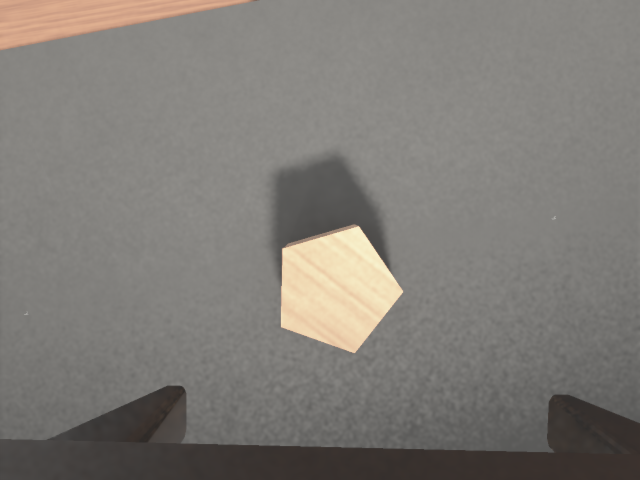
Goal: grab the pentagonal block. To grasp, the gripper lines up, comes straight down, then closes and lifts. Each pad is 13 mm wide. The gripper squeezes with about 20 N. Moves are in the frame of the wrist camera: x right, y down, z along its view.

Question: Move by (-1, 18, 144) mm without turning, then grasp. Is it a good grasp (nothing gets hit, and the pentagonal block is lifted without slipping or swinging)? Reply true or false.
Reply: false
